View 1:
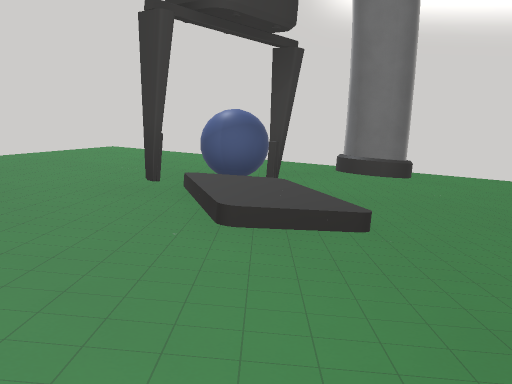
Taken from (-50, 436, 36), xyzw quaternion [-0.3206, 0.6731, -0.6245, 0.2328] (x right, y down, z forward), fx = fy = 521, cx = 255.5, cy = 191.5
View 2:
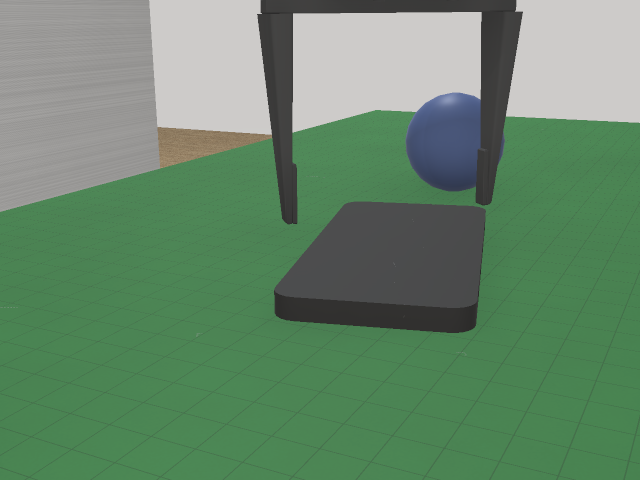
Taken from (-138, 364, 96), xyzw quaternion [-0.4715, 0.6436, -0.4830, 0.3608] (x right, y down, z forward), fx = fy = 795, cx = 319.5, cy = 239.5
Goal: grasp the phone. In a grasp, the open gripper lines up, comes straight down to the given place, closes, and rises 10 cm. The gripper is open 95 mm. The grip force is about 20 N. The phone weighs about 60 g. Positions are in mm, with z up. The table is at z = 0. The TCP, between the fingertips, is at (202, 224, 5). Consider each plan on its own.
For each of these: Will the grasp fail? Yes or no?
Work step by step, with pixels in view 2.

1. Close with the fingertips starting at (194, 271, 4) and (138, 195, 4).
Open fingertips: (300, 226) and (516, 244)
Their height above the table: 4 mm
Way in: clear.
The fingers overlap it by 4 mm from their tips.
Width at the pads: 66 mm
Once gripped, the pads press on it about 5° from head-on.
Weight: about 60 g
Center of mass: (396, 252), 27 mm horizontally from the middle of where it's gripped
The pads can hold that.
Answer: No

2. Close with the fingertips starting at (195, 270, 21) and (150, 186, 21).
Open fingertips: (302, 188) and (522, 195)
Their height above the table: 21 mm
Way in: clear.
Between the pads: nothing. They close 13 mm short of it.
Answer: Yes

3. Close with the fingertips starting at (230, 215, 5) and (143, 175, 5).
Open fingertips: (387, 198) and (551, 234)
Their height above the table: 5 mm
Way in: clear.
The fingers overlap it by 3 mm from their tips.
They meet a corner or a slope.
That's too steep for friction to hold.
Answer: Yes

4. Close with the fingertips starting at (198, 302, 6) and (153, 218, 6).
Open fingertips: (231, 225) and (449, 235)
Their height above the table: 6 mm
Way in: a finger hits the phone at (453, 233).
Answer: Yes

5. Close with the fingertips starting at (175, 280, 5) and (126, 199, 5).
Open fingertips: (292, 237) and (523, 251)
Their height above the table: 5 mm
Way in: clear.
The fingers overlap it by 3 mm from their tips.
Width at the pads: 65 mm
Once gripped, the pads press on it head-on.
Weight: about 60 g
Center of mass: (396, 252), 10 mm horizontally from the middle of where it's gripped
The pads can hold that.
Answer: No
